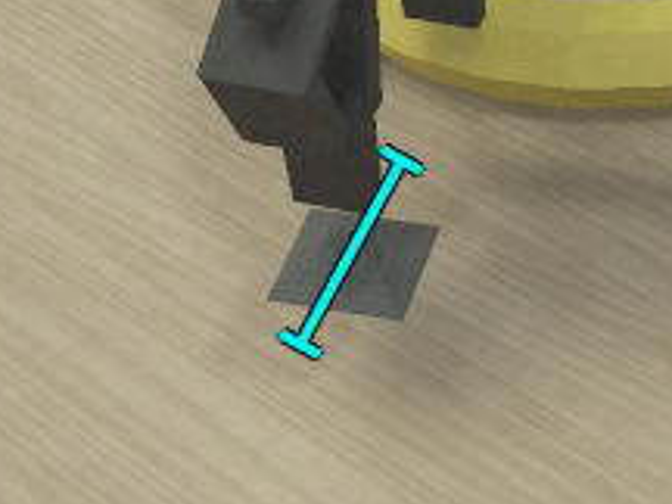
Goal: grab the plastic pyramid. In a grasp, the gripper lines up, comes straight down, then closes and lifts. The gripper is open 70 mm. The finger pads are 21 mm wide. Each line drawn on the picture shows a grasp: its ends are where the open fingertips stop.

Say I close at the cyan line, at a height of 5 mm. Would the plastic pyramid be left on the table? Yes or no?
Yes
